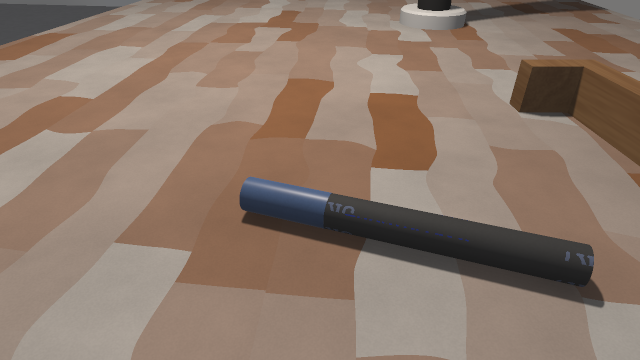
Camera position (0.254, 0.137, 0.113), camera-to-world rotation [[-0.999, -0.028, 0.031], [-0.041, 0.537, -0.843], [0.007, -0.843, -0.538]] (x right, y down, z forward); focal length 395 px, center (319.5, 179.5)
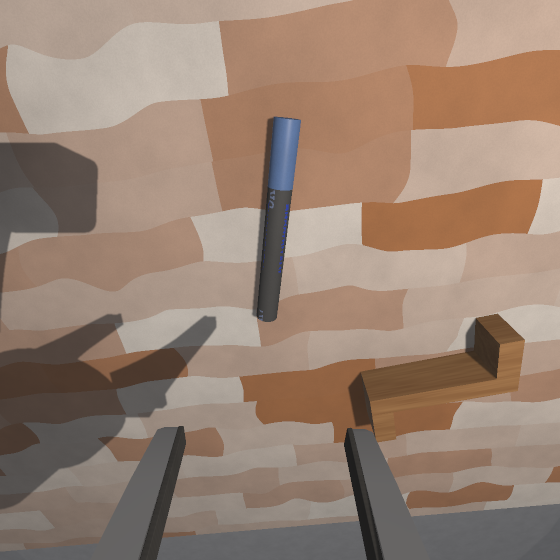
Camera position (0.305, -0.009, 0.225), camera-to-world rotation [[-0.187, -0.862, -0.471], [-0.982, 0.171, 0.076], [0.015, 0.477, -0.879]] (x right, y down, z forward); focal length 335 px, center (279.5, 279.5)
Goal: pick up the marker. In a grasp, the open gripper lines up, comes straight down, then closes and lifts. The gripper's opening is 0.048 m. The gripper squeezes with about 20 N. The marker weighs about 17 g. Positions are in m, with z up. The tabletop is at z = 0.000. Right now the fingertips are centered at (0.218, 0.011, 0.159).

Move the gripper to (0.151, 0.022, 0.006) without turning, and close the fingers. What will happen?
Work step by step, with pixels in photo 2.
Open fingertips: (243, 322) and (303, 323)
Their height above the table: 0.006 m
Way in: clear.
Between the pads: nothing. They close 0.003 m to the side of it.
Answer: The fingers miss it, and close on air.
